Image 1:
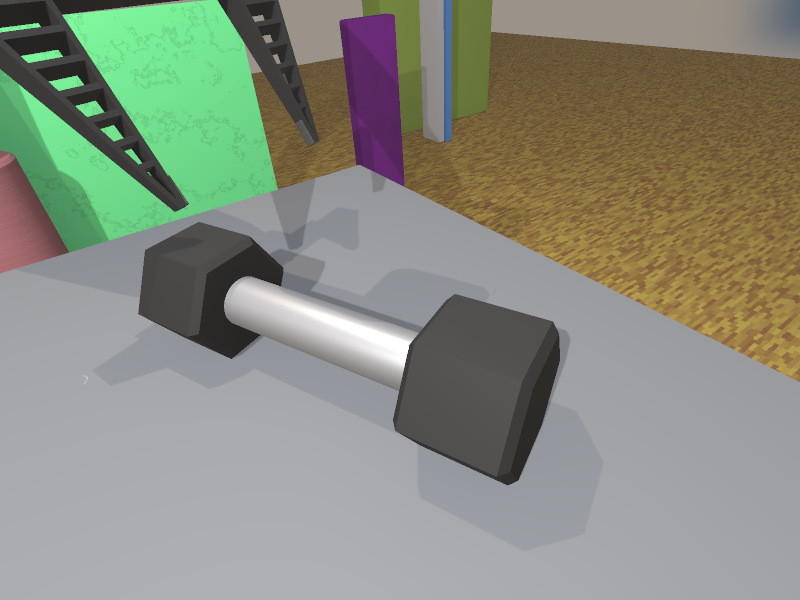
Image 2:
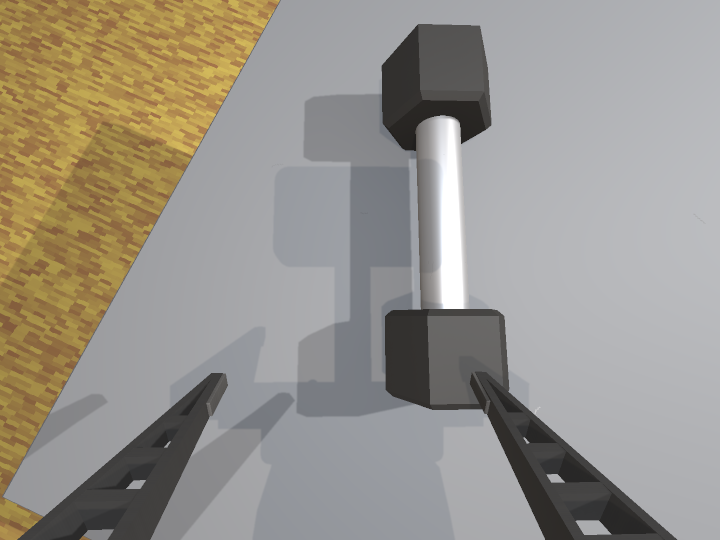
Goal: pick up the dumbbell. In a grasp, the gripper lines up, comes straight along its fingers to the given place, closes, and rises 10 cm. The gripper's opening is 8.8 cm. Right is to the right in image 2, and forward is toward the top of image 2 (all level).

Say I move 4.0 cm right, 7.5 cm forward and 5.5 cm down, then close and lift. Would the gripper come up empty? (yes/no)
no
